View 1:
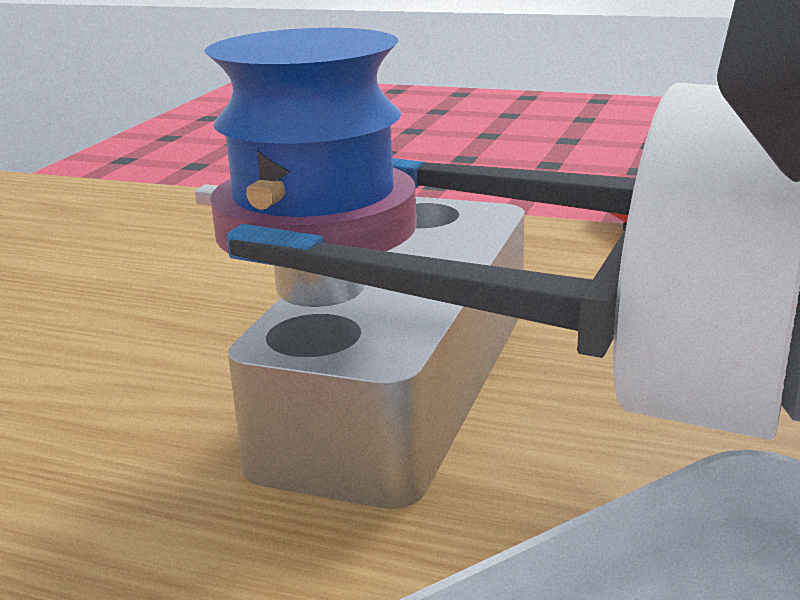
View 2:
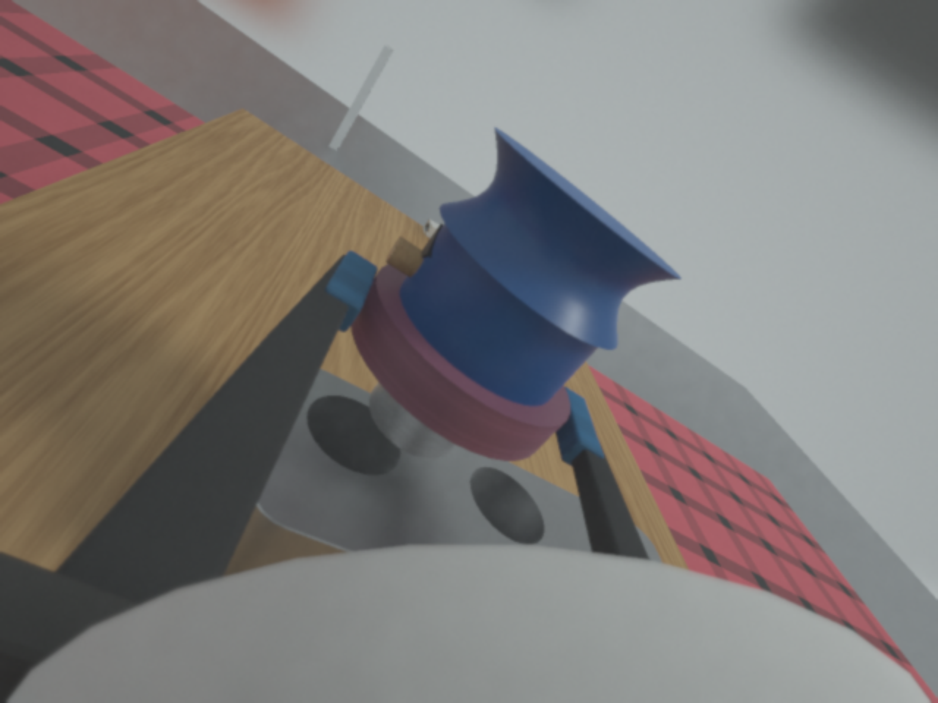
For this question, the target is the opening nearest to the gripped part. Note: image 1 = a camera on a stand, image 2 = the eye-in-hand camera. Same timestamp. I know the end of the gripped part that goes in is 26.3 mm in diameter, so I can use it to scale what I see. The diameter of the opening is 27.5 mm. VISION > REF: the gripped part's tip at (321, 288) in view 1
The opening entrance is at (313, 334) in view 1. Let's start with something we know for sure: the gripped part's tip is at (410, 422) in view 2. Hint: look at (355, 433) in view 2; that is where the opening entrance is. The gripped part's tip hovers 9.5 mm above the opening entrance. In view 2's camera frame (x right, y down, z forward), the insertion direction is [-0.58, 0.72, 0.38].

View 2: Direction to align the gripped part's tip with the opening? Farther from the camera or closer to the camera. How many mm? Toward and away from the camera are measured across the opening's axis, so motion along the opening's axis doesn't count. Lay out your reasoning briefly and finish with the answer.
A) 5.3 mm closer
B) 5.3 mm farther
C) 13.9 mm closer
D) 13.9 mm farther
View 2: tip at (410, 422), opening at (355, 433)
View 1: tip at (321, 288), opening at (313, 334)
Let g be the gap along the axis, d the offset away from view 2's camera, and s the offset to the right in view 2
s ≈ 9.7 mm
In view 2 it looks 10.5 mm out along the axis: 0.81 g + 0.59 d - 0.02 s = 10.5
In view 1 it looks 3.3 mm across the axis (right is positive): -0.7 d + 0.72 s = 3.3
Solving: g = 9.4 mm, d = 5.3 mm
Final answer: A
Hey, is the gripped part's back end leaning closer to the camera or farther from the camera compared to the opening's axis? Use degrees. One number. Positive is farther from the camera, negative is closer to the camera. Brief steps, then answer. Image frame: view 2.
Tip at (410, 422)
50 mm back along its center line: (528, 276)
If it were straight, that would be at (527, 275)
The difference has a component of 0.2 px farther from the camera
At about 0.95 px/mm, that's 0.2 / 0.95 = 0.2 mm
Its back end leans asin(0.2 / 50) = 0° that way
Final answer: 0
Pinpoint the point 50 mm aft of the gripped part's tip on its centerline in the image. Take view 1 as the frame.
(308, 121)
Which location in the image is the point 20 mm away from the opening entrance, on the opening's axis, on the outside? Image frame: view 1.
(308, 270)
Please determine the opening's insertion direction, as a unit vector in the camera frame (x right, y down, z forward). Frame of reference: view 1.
[0.04, 0.91, 0.42]
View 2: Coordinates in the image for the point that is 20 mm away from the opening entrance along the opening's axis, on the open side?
(395, 379)
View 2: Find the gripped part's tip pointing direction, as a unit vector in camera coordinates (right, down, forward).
[-0.58, 0.72, 0.37]
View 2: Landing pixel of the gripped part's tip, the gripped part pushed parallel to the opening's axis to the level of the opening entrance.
(391, 445)
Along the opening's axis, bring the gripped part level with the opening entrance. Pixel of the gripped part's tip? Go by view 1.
(323, 317)
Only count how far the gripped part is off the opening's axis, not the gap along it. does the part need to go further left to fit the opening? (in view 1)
yes
